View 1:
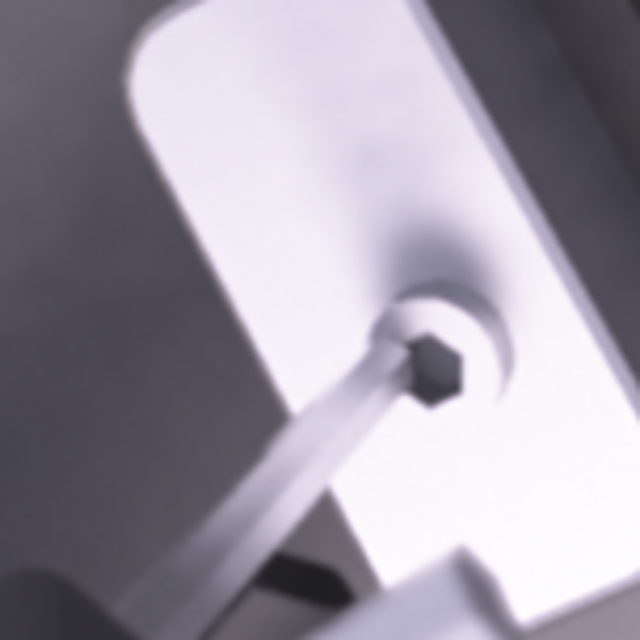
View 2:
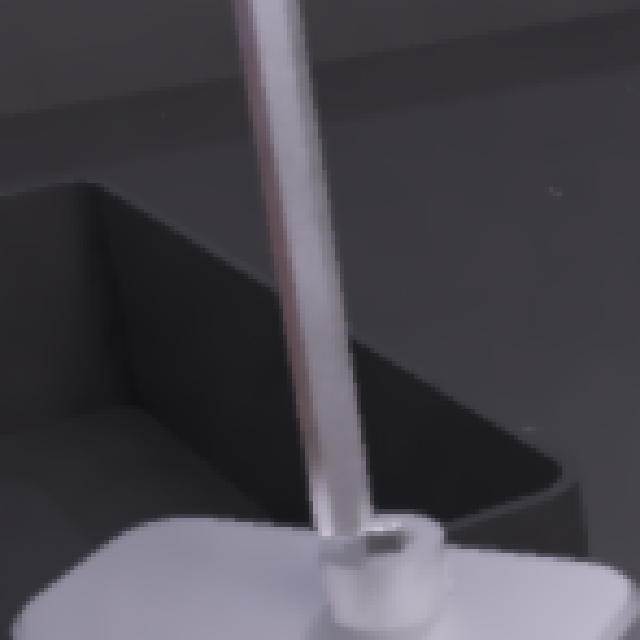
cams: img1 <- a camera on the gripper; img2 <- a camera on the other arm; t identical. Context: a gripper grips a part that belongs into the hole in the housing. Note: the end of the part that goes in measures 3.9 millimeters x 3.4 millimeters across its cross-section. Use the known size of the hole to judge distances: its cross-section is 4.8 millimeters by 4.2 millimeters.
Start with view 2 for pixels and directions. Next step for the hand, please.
Turn the part 6° clockwise, as seen from its back end. Shift the part 2.3 mm right and 0.6 mm farther from the camera. Then slide it straight in.
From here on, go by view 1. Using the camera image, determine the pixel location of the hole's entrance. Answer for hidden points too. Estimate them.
[428, 370]
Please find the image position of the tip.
[385, 366]
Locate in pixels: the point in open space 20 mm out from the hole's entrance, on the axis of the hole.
[344, 469]
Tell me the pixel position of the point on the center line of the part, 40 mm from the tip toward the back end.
[190, 584]
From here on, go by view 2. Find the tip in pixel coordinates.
[345, 527]
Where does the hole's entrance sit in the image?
[380, 540]
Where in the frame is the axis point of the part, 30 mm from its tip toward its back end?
[279, 88]
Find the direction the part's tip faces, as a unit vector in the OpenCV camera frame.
[0.08, 0.89, 0.46]
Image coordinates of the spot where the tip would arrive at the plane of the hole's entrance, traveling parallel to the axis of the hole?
[349, 549]
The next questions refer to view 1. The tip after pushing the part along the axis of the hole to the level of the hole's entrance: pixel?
[392, 358]
